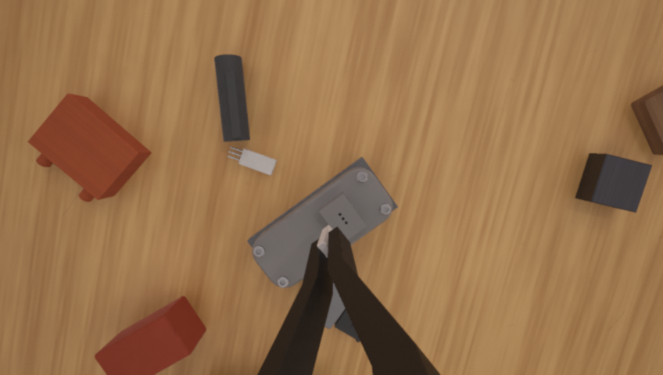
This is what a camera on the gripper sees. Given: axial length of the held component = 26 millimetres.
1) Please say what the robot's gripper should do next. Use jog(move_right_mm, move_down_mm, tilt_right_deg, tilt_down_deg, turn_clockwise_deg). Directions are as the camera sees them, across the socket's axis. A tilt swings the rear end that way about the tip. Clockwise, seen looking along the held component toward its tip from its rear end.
jog(4.6, -3.5, 6, -7, 3)
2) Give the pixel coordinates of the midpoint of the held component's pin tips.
[333, 228]
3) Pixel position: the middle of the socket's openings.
[343, 218]
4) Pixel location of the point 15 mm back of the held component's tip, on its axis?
[329, 241]
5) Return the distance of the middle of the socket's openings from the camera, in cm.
16.4 cm
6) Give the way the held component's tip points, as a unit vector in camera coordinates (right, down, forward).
[0.09, -0.24, 0.97]
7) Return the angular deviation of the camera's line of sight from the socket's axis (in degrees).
13 degrees
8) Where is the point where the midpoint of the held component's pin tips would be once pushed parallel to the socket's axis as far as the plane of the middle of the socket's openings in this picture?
[333, 226]
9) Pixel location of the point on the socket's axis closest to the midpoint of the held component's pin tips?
[343, 220]
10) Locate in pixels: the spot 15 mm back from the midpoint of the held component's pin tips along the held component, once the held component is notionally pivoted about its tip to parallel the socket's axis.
[333, 236]
